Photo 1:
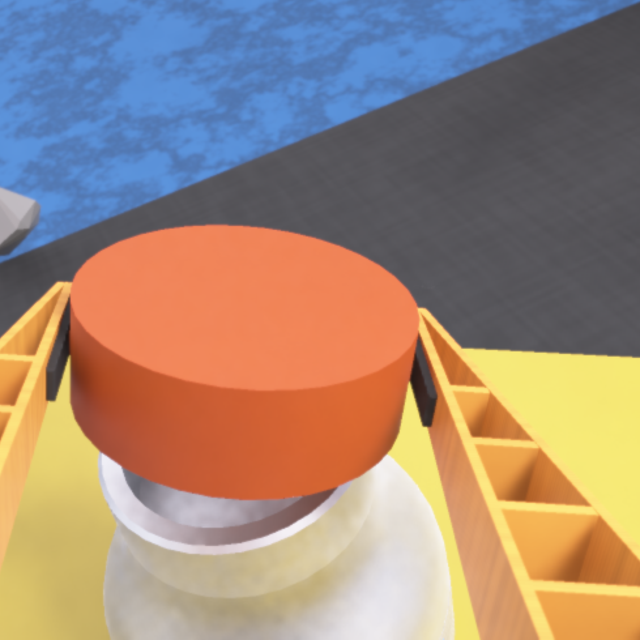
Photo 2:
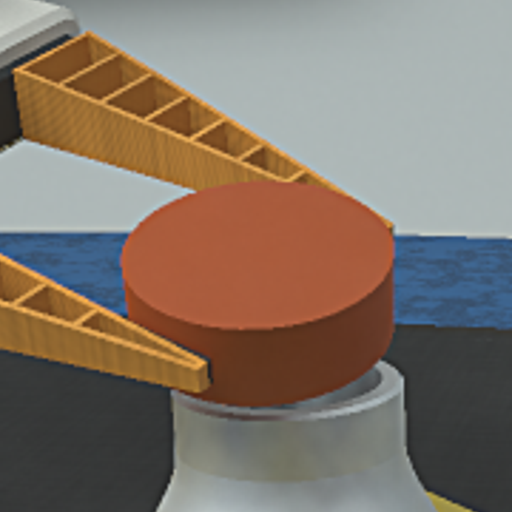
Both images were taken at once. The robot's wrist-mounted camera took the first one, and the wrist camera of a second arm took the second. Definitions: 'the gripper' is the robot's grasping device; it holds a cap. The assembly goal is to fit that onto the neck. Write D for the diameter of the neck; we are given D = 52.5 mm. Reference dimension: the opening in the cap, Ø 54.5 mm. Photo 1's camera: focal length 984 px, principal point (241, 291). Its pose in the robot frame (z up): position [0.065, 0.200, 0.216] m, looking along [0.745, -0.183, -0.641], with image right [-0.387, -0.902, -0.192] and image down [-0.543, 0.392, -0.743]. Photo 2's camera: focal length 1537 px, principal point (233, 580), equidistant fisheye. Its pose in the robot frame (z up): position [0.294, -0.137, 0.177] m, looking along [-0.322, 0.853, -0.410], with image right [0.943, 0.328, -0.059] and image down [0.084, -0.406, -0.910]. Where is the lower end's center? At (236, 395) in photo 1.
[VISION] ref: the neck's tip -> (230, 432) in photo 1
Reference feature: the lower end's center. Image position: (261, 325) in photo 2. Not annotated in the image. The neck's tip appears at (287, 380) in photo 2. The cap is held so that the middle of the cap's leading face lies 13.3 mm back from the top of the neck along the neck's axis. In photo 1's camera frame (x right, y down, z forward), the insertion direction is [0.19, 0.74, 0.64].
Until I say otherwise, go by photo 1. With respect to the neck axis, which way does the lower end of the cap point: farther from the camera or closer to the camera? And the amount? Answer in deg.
Closer, 10°
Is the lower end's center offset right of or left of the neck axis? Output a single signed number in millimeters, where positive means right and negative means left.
+3.1
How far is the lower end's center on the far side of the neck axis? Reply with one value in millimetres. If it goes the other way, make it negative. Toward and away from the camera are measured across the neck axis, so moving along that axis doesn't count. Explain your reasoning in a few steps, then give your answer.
Photo 1: lower end at (236, 395), neck at (230, 432)
Photo 2: lower end at (261, 325), neck at (287, 380)
Let g be the gap along the axis, d the offset away from photo 1's camera, and s the offset to the right in photo 1
s ≈ 3.1 mm
In photo 1 it looks 6.0 mm out along the axis: 0.68 g + 0.74 d - 0.01 s = 6.0
In photo 2 it looks 12.5 mm out along the axis: 0.96 g - 0.14 d - 0.26 s = 12.5
Solving: g = 13.3 mm, d = -4.0 mm
Final answer: -4.0
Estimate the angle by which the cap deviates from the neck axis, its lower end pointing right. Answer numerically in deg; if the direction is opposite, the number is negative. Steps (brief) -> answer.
Lower end at (236, 395)
20 mm back along its center line: (245, 295)
If it were straight, that would be at (212, 313)
The difference has a component of 37.2 px right
At about 5.98 px/mm, that's 37.2 / 5.98 = 6.2 mm
Its back end leans asin(6.2 / 20) = 18° that way, so its lower end points left
Final answer: -18
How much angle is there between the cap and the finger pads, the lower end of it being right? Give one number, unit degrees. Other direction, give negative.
0
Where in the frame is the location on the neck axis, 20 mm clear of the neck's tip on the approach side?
(207, 358)
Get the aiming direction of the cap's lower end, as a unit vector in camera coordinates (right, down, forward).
[-0.08, 0.89, 0.45]
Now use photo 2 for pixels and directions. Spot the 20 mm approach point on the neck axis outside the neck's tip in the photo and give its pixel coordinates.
(282, 294)
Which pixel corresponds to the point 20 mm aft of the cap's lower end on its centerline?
(257, 249)
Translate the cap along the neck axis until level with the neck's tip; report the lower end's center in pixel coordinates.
(265, 382)
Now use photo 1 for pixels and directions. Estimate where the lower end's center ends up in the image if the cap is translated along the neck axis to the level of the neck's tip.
(250, 442)
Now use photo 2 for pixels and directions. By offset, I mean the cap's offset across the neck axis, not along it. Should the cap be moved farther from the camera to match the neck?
Yes
